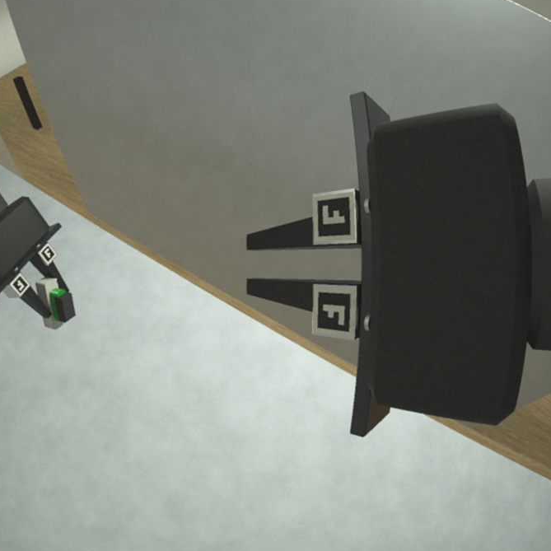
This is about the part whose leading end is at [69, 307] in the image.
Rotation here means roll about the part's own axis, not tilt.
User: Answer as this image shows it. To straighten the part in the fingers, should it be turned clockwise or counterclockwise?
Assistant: counterclockwise
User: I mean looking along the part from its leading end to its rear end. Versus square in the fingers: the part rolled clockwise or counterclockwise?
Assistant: clockwise
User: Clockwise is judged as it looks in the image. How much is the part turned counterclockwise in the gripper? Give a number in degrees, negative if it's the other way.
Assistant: -23
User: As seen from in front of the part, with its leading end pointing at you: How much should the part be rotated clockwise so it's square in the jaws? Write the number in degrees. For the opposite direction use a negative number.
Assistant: -23
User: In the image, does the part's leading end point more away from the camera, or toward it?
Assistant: toward
